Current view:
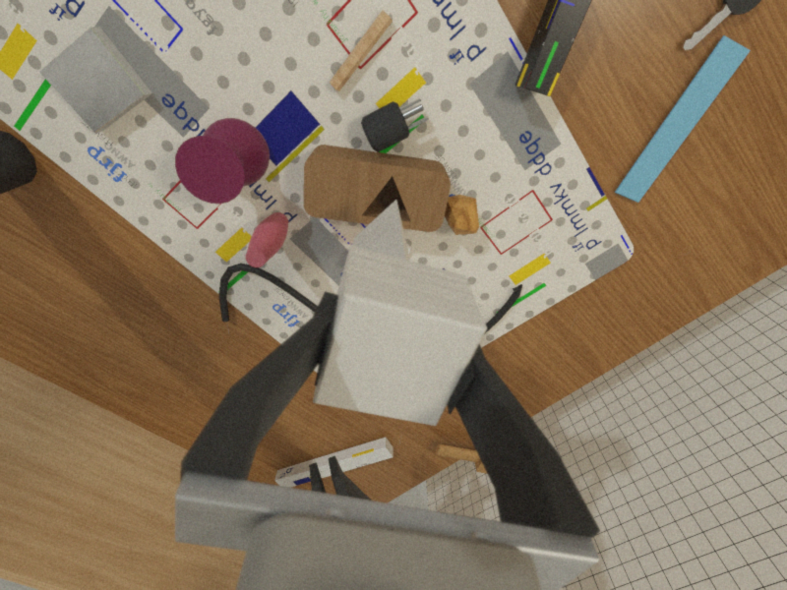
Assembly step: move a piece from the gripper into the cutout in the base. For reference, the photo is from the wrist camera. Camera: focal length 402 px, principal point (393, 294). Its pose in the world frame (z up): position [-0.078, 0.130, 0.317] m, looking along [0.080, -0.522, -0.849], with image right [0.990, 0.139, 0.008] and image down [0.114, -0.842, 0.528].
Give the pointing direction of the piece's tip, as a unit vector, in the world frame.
[-0.03, -0.02, -1.00]
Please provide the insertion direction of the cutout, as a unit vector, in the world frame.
[0.00, 0.00, -1.00]
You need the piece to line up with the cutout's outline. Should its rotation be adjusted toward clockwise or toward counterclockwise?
It should be adjusted toward counterclockwise.
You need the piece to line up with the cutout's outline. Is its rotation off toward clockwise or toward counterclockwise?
It's off toward clockwise.
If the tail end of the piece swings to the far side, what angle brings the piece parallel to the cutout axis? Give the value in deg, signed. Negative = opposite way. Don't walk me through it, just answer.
1
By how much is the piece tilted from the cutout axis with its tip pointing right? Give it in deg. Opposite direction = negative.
-2
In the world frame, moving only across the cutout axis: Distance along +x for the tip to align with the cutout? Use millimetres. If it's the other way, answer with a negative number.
1.1
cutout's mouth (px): (388, 205)
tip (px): (386, 230)
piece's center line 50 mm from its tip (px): (388, 267)
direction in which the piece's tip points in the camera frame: [-0.04, -0.51, 0.86]
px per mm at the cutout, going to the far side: 1.3
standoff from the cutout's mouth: 47.9 mm
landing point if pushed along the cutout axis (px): (386, 205)
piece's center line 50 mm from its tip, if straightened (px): (385, 268)
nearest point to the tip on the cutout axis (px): (388, 230)
